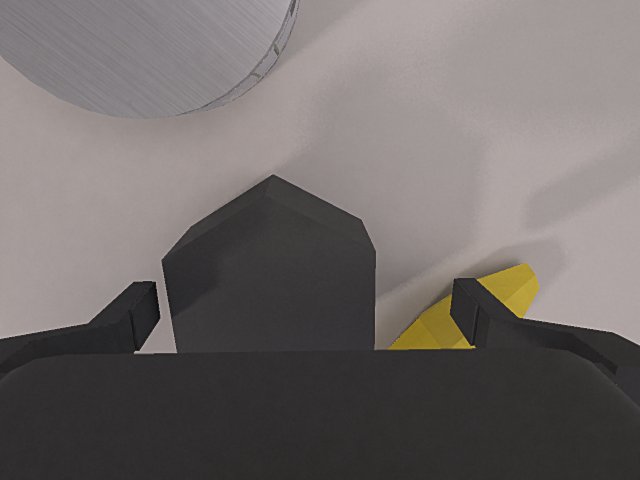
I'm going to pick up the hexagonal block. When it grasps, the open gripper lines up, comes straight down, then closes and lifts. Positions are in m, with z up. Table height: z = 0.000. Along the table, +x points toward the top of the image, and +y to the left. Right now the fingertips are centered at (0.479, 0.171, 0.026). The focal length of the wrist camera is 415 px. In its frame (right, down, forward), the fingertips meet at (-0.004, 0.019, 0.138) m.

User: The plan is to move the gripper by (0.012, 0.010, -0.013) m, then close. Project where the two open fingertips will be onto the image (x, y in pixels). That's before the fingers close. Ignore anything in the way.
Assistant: (137, 251) and (416, 249)

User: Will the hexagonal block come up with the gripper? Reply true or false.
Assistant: true

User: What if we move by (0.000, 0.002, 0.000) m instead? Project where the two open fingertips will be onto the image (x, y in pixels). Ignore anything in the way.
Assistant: (153, 300) and (446, 296)

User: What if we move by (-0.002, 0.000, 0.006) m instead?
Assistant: (152, 313) and (457, 310)
